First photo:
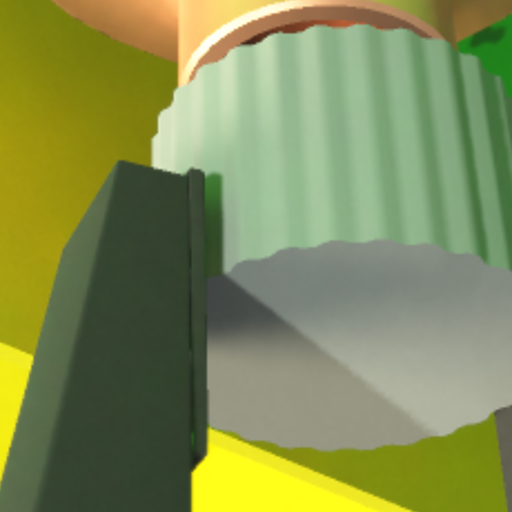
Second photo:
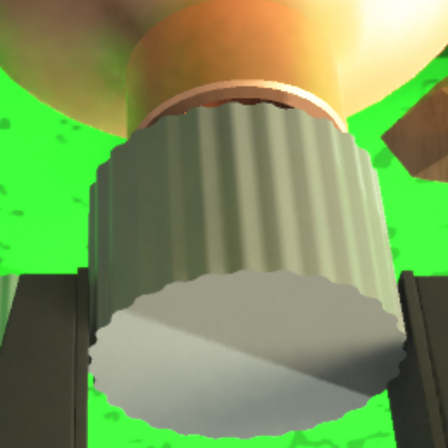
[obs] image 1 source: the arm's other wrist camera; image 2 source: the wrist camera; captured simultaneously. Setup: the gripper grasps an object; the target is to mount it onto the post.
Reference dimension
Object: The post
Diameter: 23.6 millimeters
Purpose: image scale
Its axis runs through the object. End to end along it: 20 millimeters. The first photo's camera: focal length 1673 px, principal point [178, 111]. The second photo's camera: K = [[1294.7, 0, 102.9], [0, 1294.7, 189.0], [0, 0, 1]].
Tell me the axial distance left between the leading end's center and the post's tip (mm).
5.3 mm
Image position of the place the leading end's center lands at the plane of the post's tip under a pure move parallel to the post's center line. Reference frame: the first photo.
[332, 98]
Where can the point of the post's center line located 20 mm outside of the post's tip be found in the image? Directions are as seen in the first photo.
[334, 299]
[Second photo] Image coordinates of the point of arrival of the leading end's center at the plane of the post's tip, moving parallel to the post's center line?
[229, 162]
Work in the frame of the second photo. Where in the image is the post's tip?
[238, 160]
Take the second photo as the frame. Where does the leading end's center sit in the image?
[232, 200]
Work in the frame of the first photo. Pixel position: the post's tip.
[320, 97]
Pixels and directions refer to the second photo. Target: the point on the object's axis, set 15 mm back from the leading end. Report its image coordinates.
[242, 322]
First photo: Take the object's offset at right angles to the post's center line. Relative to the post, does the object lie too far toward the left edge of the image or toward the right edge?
It lies too far toward the right edge.
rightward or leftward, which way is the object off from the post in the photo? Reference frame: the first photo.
rightward
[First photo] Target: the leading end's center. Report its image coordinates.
[335, 147]
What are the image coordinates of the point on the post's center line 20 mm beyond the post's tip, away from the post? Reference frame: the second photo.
[252, 318]
